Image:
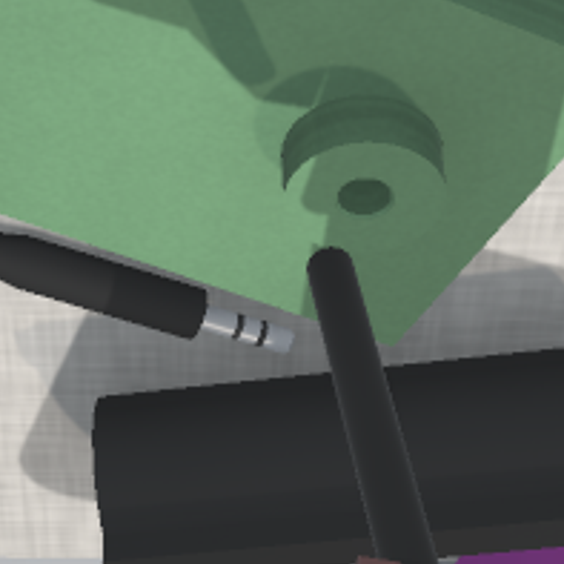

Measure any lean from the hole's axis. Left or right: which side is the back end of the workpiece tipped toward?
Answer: Right
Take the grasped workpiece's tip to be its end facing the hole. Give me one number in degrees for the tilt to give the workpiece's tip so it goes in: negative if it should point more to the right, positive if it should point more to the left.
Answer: -5.9°
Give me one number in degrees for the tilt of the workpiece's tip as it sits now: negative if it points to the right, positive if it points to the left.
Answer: +5.9°
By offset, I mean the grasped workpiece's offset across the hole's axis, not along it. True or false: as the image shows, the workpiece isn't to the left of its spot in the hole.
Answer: False
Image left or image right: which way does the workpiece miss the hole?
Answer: Image left
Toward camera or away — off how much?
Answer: 1.1 mm toward the camera.
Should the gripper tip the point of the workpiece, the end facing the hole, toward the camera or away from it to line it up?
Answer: Toward the camera
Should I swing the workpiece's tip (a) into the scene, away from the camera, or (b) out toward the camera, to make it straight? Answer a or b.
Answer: b
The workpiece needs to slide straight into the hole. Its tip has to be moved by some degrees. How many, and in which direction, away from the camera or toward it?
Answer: 19.5 degrees, toward the camera.
